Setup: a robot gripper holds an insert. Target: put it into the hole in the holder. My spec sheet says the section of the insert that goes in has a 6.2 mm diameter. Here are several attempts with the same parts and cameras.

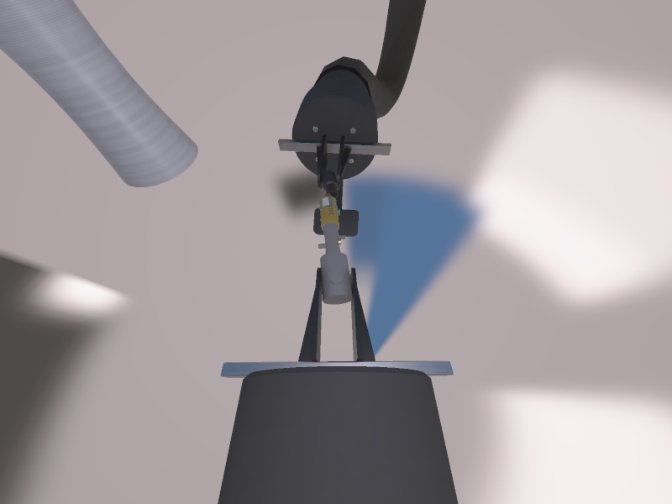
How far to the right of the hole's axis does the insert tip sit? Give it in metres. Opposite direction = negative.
-0.0042

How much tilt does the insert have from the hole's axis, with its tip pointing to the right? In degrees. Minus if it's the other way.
5
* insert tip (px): (327, 195)

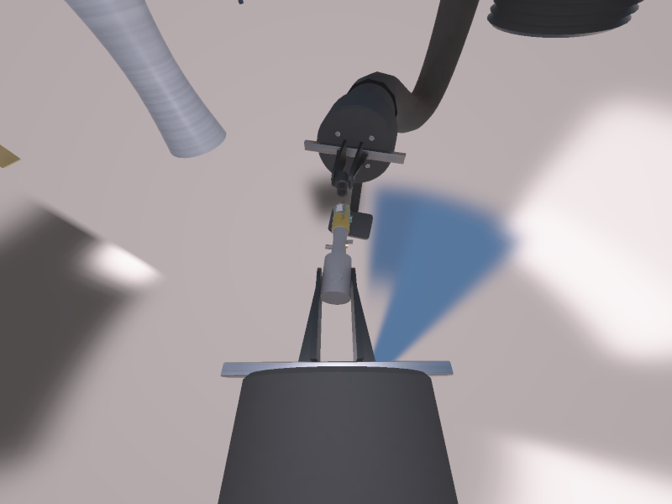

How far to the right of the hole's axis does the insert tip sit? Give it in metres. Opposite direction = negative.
0.0001

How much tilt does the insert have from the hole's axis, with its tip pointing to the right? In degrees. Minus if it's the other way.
4
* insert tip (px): (342, 204)

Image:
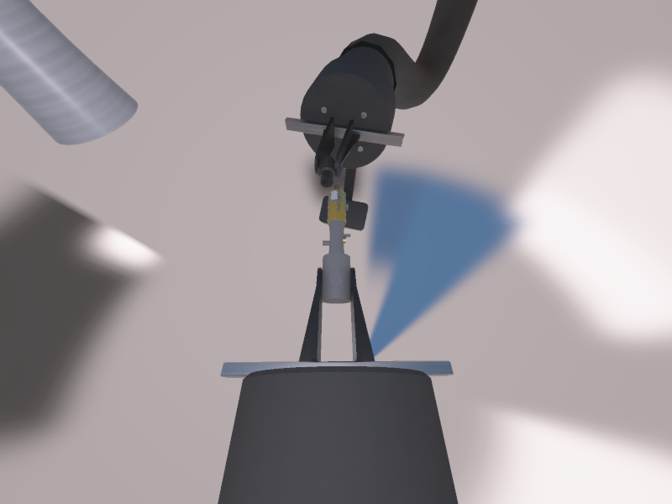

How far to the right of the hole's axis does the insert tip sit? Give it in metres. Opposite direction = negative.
0.0076

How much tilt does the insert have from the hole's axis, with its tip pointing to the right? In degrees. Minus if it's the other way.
1
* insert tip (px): (337, 187)

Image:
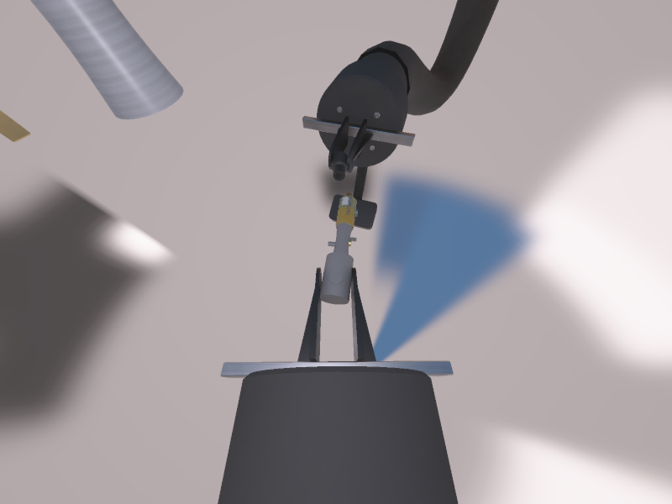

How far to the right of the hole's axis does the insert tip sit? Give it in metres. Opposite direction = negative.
0.0085

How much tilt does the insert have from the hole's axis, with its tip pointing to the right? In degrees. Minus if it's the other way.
5
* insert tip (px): (349, 195)

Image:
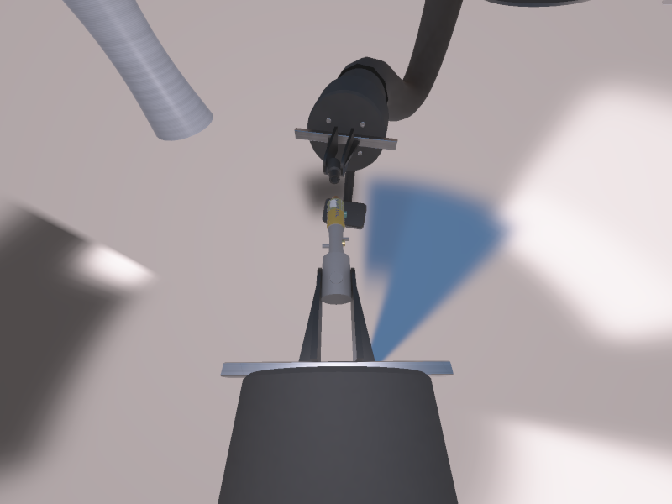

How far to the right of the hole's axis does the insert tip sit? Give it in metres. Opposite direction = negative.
0.0000

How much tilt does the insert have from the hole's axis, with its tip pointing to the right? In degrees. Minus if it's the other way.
2
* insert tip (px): (335, 198)

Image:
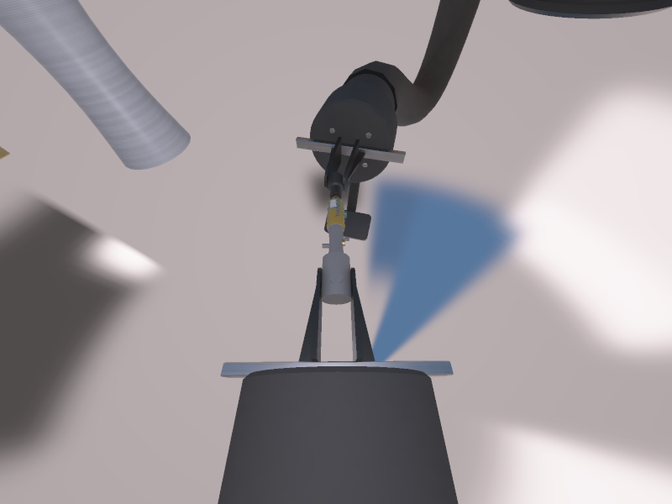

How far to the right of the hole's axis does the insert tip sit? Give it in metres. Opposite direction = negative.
0.0000

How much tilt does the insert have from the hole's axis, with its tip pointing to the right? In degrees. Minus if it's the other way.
0
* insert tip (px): (335, 198)
